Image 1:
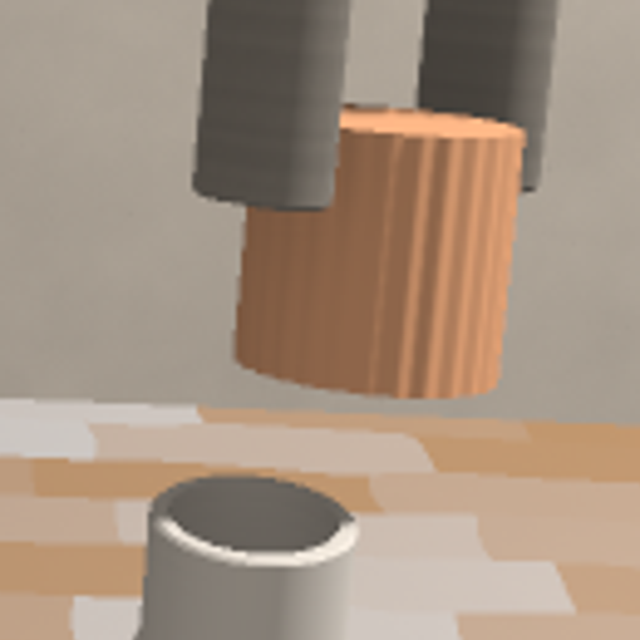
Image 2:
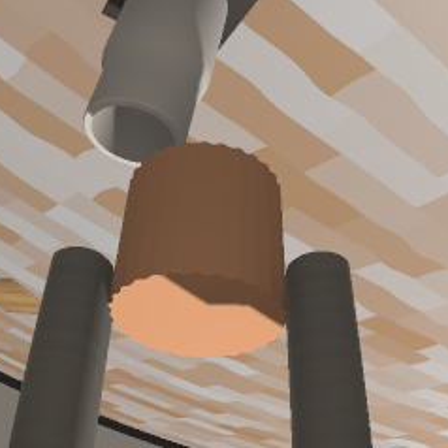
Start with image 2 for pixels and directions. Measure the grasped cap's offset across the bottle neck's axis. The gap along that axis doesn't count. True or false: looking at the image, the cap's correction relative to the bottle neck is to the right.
False

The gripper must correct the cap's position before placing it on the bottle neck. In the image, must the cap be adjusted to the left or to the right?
To the left

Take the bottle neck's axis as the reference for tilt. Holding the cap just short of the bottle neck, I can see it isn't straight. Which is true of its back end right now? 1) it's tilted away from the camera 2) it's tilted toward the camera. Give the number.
2

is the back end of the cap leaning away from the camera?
no

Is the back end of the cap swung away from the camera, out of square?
No

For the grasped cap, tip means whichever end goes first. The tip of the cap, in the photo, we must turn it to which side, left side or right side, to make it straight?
right

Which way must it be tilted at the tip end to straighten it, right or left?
right

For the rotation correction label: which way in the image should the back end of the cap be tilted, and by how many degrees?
Left, 6°

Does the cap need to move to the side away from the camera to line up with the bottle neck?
Yes

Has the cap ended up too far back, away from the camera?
No
